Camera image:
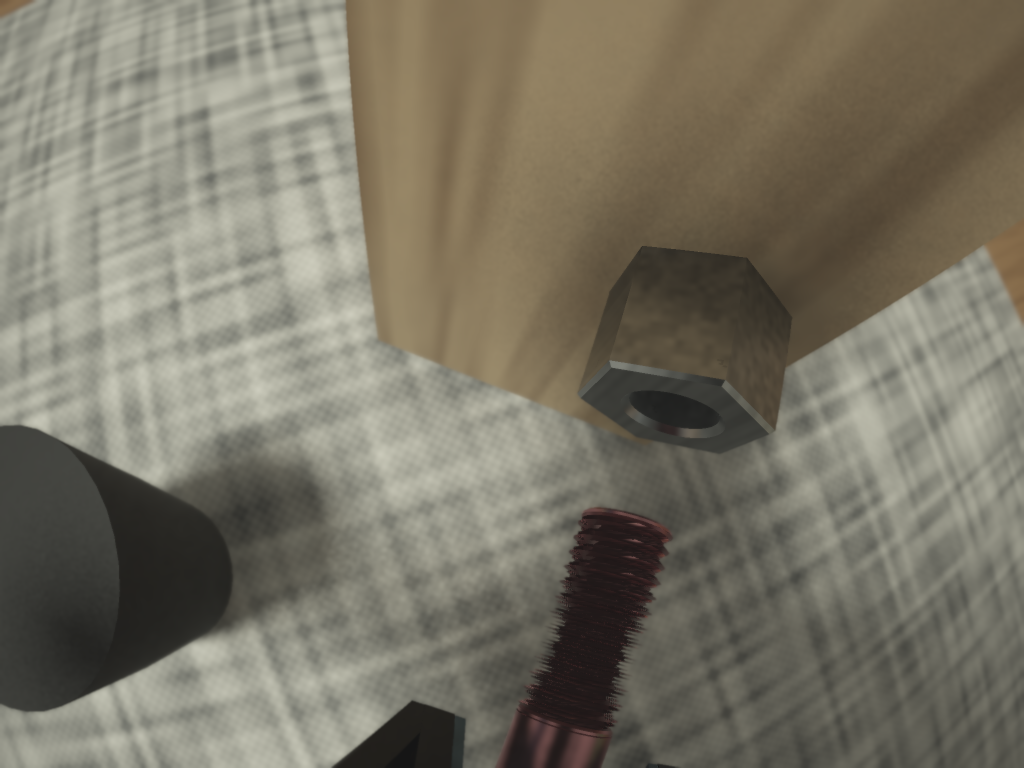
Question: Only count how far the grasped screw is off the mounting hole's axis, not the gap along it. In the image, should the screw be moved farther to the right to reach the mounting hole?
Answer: Yes
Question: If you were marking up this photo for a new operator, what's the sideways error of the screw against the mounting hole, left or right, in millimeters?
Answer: Left, 1 mm
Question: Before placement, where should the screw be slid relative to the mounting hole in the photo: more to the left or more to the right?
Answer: It should be slid more to the right.
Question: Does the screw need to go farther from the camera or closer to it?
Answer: Farther from the camera, by 1 mm.
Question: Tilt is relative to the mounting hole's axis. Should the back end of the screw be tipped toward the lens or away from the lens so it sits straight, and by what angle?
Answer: Away from the lens, 3°
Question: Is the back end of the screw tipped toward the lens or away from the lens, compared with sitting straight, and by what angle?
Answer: Toward the lens, 3°
